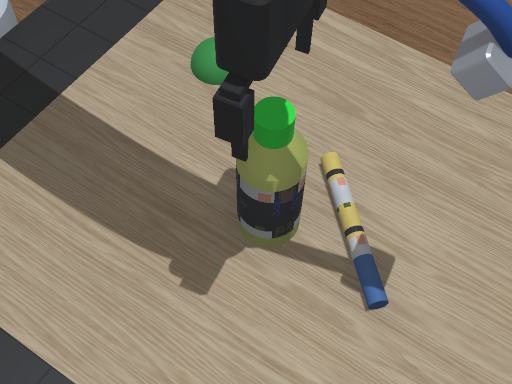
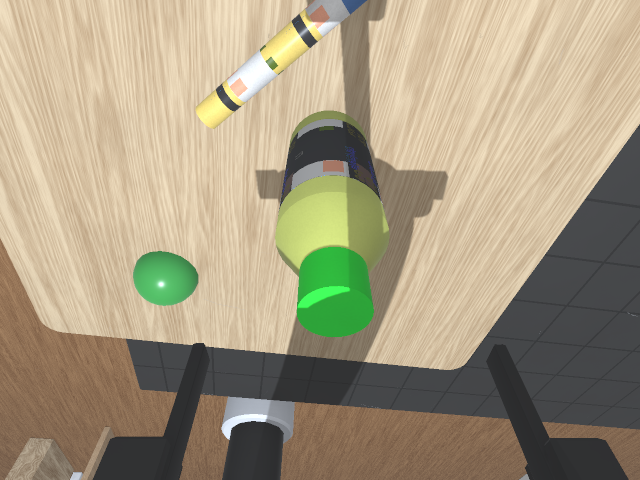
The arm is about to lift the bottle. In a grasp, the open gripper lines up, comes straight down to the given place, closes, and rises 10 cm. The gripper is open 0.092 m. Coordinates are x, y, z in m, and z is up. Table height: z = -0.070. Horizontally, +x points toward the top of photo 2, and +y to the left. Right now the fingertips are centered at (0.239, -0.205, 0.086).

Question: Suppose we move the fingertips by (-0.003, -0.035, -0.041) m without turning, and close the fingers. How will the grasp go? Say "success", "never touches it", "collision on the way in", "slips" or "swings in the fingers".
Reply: collision on the way in

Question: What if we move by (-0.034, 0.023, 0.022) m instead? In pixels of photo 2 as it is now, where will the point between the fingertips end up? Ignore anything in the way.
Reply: (278, 466)

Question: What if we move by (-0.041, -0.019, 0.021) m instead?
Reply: (400, 470)

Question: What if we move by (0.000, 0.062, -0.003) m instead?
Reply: (163, 343)

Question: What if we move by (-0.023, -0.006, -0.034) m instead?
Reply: (354, 315)

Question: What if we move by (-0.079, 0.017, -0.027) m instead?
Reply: (304, 395)

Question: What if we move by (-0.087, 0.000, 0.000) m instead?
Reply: (339, 459)

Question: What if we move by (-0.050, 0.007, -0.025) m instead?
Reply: (325, 367)

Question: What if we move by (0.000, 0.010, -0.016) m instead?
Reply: (319, 312)
